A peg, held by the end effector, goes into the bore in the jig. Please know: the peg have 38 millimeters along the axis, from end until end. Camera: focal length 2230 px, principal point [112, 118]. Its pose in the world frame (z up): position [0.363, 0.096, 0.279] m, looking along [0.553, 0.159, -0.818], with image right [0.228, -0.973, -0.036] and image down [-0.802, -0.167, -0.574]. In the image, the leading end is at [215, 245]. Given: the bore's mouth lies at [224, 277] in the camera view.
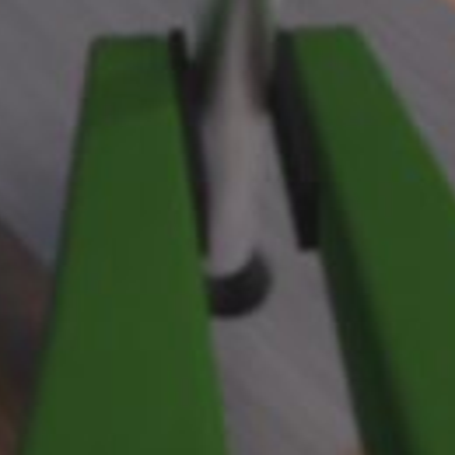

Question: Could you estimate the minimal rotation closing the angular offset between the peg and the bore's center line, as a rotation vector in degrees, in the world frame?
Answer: [-2, -1, 0]
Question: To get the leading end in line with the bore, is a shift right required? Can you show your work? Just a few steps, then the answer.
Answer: Leading end at [215, 245], bore at [224, 277]
Gap along the axis ≈ 11.5 mm
Pushed straight in, it lands at [215, 320]
Its miss has a component of 9.2 px left
Scale that way ≈ 12.37 px/mm
Offset = 9.2 / 12.37 = 0.7 mm
Final answer: Yes
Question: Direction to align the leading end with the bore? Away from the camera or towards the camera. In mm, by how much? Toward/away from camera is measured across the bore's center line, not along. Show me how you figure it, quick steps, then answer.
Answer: Leading end at [215, 245], bore at [224, 277]
Gap along the axis ≈ 11.5 mm
Pushed straight in, it lands at [215, 320]
Its miss has a component of 43.5 px towards the camera
Scale that way ≈ 10.68 px/mm
Offset = 43.5 / 10.68 = 4.1 mm
Final answer: Away, 4.1 mm
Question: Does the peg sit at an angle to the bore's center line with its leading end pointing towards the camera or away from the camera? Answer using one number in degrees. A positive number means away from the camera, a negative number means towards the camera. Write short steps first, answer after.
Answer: Leading end at [215, 245]
20 mm back along its center line: [229, 90]
If it were straight, that would be at [216, 91]
The difference has a component of 1.6 px away from the camera
At about 11.78 px/mm, that's 1.6 / 11.78 = 0.1 mm
Its rear end leans asin(0.1 / 20) = 0° that way
Final answer: 0
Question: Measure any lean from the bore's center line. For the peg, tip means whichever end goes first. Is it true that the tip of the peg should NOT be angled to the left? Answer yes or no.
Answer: yes
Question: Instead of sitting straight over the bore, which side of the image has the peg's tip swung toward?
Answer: Left
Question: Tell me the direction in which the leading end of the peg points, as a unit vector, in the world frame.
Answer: [-0.02, 0.04, -1.00]
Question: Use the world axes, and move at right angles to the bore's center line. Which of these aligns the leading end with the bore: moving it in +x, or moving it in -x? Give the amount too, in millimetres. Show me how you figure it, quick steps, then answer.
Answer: Move right ≈ 0.7 mm, along [0.19, -0.98, 0.00]
Move away from the camera ≈ 4.1 mm, along [0.98, 0.19, 0.00]
x: 0.7 × 0.19 + 4.1 × 0.98 = 4.2 mm
Final answer: +x, 4.2 mm
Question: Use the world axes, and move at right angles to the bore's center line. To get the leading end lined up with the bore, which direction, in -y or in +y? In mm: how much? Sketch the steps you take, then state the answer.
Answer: Move right ≈ 0.7 mm, along [0.19, -0.98, 0.00]
Move away from the camera ≈ 4.1 mm, along [0.98, 0.19, 0.00]
y: 0.7 × -0.98 + 4.1 × 0.19 = 0.1 mm
Final answer: +y, 0.1 mm
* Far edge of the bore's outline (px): [225, 239]
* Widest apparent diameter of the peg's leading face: 72 px
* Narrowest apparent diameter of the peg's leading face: 60 px
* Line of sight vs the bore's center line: 31°
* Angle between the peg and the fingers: 63°
